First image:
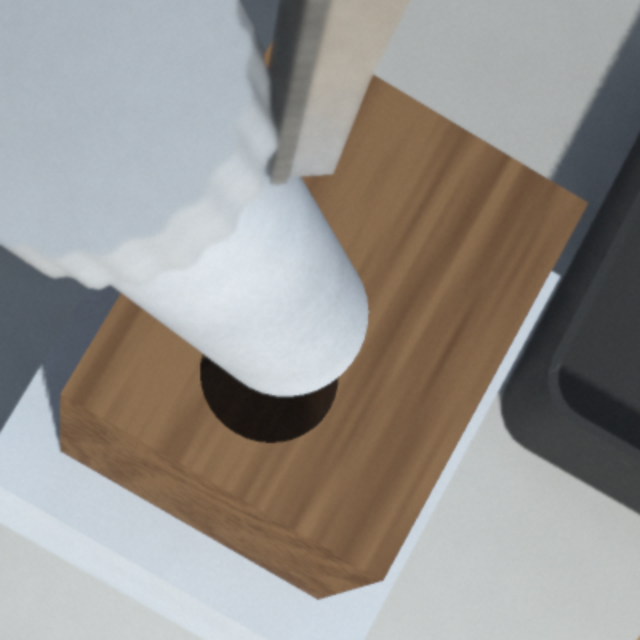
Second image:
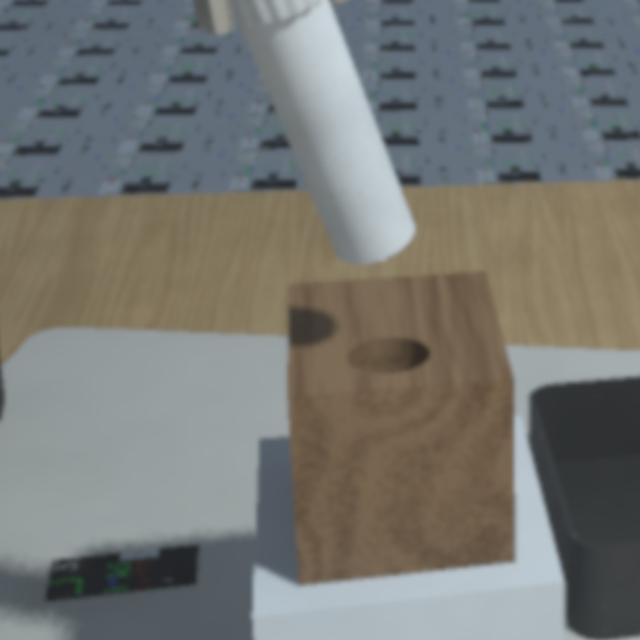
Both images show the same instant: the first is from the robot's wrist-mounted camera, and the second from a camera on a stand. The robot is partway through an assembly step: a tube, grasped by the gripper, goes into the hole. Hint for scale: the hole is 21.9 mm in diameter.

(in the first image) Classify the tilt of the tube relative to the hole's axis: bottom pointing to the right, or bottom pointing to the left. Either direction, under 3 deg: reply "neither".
right
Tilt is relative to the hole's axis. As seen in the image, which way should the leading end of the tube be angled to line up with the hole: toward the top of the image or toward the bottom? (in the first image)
bottom
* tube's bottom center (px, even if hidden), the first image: [289, 317]
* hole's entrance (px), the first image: [269, 373]
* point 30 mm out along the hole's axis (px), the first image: [302, 327]
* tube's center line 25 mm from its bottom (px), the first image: [249, 273]
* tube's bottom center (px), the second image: [376, 241]
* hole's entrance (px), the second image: [388, 355]
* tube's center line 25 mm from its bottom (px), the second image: [345, 164]
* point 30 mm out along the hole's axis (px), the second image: [384, 252]
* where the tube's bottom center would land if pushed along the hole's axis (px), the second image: [380, 357]
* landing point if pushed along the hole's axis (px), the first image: [255, 371]
